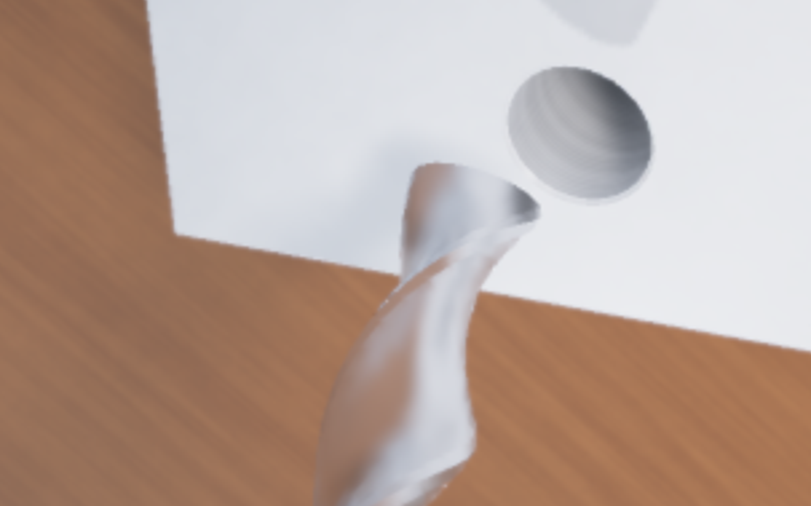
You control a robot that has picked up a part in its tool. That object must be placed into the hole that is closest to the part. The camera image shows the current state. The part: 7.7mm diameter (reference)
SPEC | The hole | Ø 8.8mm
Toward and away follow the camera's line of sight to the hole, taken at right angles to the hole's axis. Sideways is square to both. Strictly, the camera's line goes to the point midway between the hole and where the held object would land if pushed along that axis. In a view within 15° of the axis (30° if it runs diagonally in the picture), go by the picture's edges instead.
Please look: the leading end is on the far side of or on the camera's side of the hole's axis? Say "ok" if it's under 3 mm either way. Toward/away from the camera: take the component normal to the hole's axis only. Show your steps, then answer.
Leading end at [476, 193], hole at [577, 135]
Gap along the axis ≈ 8.2 mm
Pushed straight in, it lands at [526, 125]
Its miss has a component of 20.7 px away from the camera
Scale that way ≈ 13.94 px/mm
Offset = 20.7 / 13.94 = 1.5 mm
Answer: ok

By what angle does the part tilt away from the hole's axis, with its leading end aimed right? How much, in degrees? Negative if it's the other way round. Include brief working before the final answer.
Leading end at [476, 193]
20 mm back along its center line: [398, 432]
If it were straight, that would be at [330, 393]
The difference has a component of 78.7 px right
At about 20.51 px/mm, that's 78.7 / 20.51 = 3.8 mm
Its rear end leans asin(3.8 / 20) = 11° that way, so its leading end points left
Answer: -11
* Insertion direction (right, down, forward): [0.45, -0.44, 0.78]
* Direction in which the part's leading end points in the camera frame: [0.29, -0.53, 0.80]
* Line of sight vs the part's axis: 38°
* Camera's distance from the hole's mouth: 13.6 cm
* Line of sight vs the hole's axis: 35°
